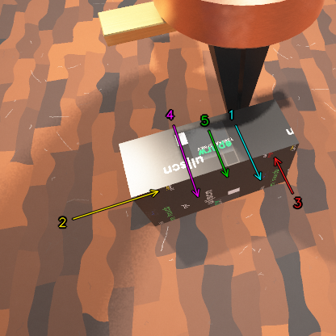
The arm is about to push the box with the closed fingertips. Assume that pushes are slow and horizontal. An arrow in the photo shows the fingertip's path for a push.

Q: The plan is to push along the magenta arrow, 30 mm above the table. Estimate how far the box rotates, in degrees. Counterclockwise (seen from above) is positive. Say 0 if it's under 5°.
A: 39
